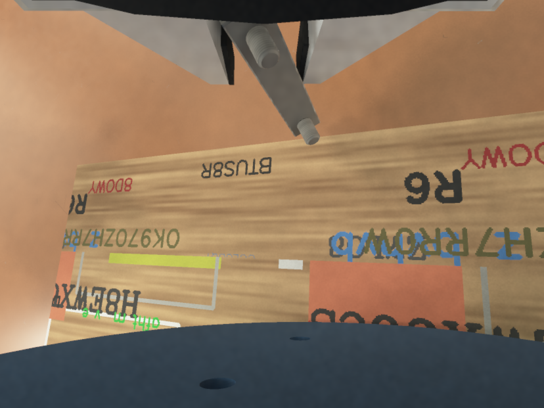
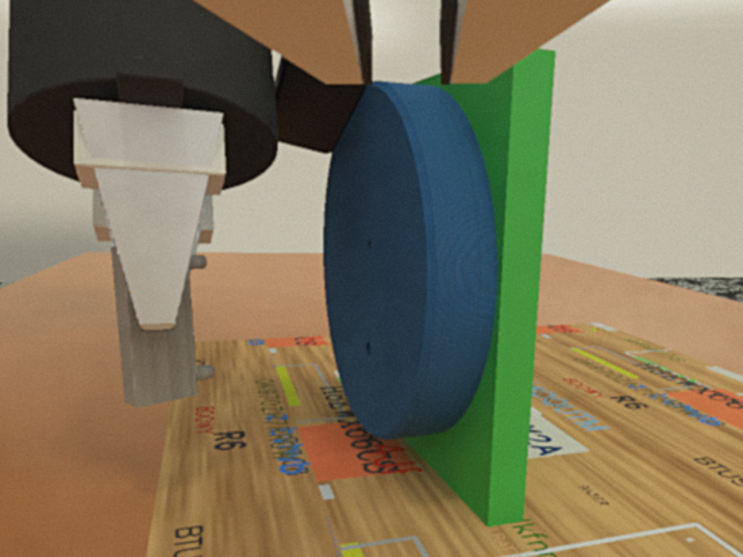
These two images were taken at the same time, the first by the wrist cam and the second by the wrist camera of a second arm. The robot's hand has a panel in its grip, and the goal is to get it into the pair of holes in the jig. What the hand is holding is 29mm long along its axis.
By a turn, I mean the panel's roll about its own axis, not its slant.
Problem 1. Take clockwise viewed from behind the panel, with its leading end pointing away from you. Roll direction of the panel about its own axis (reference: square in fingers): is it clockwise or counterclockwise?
clockwise
